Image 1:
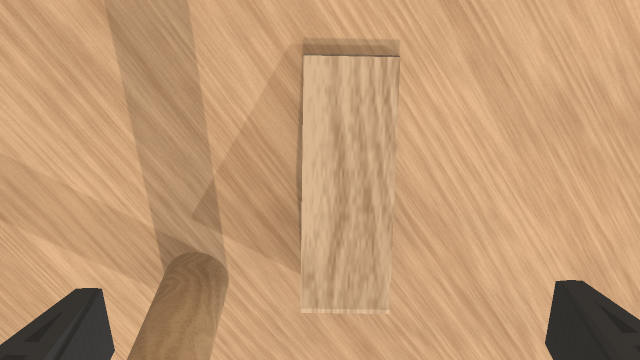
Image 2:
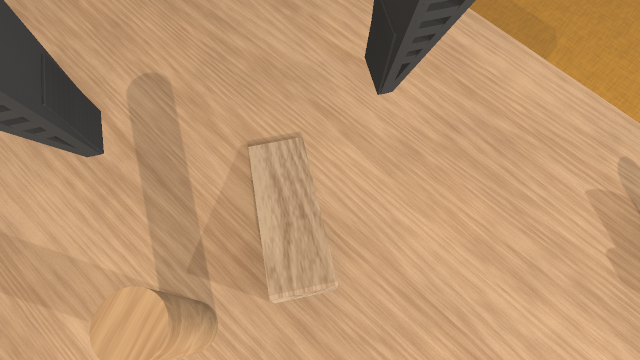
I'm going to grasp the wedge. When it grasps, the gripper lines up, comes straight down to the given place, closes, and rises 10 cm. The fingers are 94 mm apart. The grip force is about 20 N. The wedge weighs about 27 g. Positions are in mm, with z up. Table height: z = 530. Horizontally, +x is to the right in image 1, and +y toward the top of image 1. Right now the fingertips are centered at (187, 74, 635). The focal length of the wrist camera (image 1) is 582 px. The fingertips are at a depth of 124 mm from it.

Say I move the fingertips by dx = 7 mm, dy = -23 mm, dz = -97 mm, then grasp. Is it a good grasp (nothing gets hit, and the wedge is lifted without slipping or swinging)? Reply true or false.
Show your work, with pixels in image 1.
Open fingertips: (221, 208) and (467, 204)
Their height above the table: 8 mm
Way in: clear.
The fingers overlap it by 11 mm from their tips.
Width at the pads: 33 mm
Once gripped, the pads press on it head-on.
Weight: about 27 g
Center of mass: (346, 213), 3 mm horizontally from the middle of where it's gripped
The pads can hold that.
Answer: true
